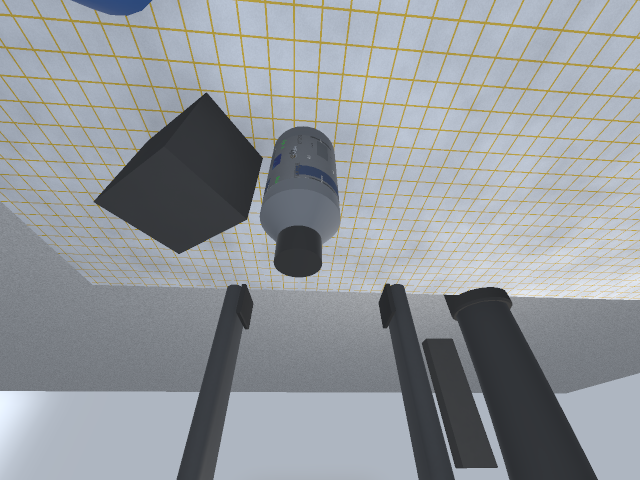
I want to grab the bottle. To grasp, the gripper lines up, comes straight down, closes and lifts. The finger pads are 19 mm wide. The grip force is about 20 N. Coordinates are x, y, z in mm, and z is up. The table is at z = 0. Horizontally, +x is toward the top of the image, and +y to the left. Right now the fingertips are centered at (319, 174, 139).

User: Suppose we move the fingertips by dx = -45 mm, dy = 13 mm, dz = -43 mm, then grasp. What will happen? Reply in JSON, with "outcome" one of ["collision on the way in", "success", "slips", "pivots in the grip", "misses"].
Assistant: {"outcome": "misses"}

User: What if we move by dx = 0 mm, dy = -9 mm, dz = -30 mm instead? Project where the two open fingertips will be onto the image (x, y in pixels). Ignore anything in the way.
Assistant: (273, 248) and (387, 248)

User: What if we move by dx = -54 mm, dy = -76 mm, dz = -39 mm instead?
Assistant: (372, 283) and (459, 283)

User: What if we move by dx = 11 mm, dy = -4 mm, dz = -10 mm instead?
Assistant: (256, 264) and (388, 264)

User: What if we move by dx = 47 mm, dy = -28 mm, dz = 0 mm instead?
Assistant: (300, 228) and (478, 228)

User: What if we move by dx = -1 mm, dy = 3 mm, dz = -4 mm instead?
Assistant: (246, 287) and (374, 287)

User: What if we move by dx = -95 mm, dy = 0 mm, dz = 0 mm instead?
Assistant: (274, 355) and (359, 354)

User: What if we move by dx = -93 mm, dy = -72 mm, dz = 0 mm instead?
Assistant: (366, 353) and (451, 352)

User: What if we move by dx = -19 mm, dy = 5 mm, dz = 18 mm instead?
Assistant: (242, 344) and (371, 343)
